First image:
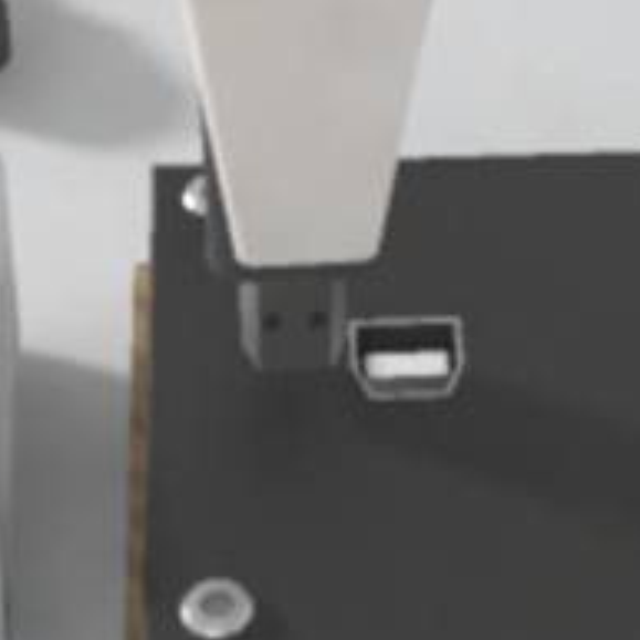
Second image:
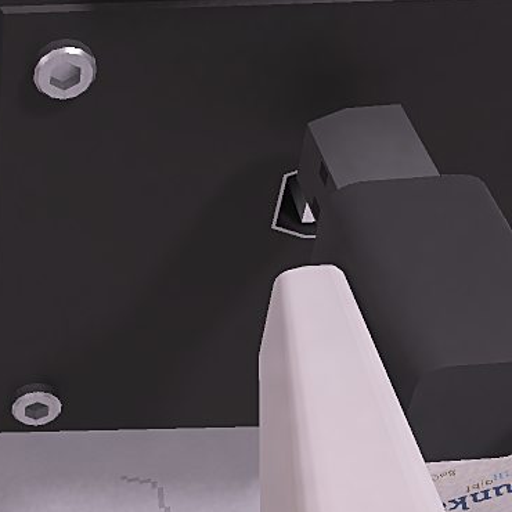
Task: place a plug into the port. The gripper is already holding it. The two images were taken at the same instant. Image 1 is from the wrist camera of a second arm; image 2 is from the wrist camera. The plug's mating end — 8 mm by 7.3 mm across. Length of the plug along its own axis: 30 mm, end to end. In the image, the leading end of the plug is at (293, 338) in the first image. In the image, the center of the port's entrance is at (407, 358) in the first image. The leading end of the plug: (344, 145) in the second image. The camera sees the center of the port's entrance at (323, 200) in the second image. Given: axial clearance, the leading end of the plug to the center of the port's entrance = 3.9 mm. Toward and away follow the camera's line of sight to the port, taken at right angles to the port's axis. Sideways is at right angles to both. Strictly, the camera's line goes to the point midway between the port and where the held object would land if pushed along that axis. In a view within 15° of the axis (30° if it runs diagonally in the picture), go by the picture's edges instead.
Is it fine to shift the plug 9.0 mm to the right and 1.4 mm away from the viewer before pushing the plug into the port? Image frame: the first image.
Yes. It's already straight, so go ahead.
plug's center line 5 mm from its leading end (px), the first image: (292, 293)
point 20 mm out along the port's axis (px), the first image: (411, 181)
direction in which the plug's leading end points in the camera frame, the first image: [-0.03, 0.78, 0.62]
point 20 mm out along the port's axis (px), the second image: (383, 359)
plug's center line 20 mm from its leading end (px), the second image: (424, 309)
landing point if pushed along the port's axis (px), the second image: (333, 117)
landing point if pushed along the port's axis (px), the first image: (294, 371)
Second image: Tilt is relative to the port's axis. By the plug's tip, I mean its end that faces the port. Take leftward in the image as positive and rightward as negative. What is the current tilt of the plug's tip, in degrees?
2.0°
